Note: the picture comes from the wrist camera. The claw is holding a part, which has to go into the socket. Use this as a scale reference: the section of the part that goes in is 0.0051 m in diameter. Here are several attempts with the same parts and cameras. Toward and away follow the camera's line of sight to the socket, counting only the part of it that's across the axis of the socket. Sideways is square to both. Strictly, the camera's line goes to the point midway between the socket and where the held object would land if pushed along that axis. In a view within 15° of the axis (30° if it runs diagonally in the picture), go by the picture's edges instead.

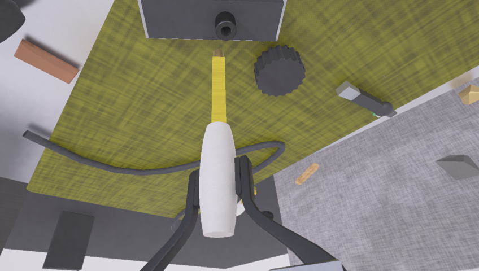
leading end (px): [218, 52]
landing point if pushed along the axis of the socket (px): [217, 36]

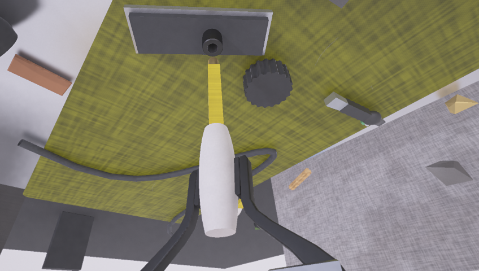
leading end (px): [213, 61]
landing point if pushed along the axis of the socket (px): [212, 48]

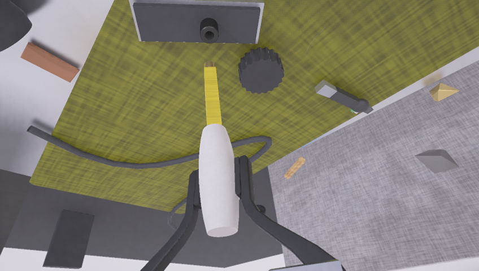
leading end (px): [209, 64]
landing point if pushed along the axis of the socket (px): [208, 33]

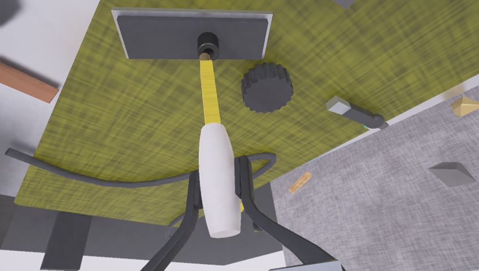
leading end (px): [204, 56]
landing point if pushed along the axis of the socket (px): [204, 55]

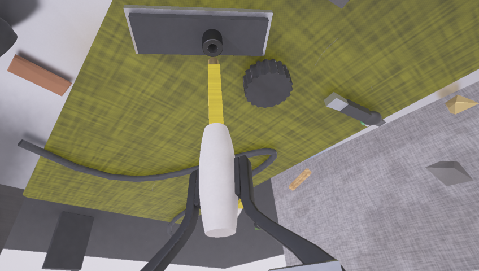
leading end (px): [213, 61]
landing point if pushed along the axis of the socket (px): [212, 48]

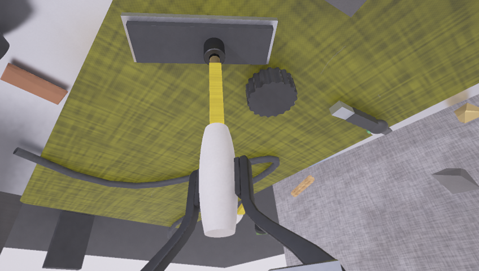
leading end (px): [214, 59]
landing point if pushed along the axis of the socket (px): [214, 58]

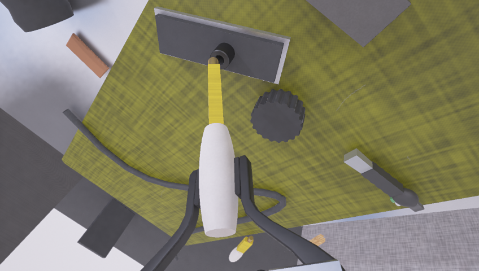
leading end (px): [213, 61]
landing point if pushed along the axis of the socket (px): [217, 56]

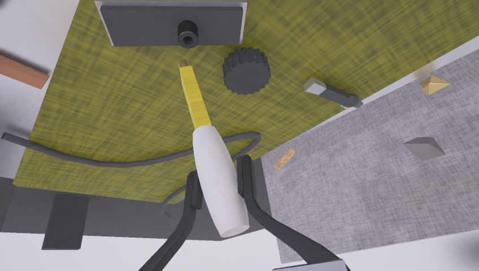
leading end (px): [182, 63]
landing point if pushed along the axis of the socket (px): [182, 40]
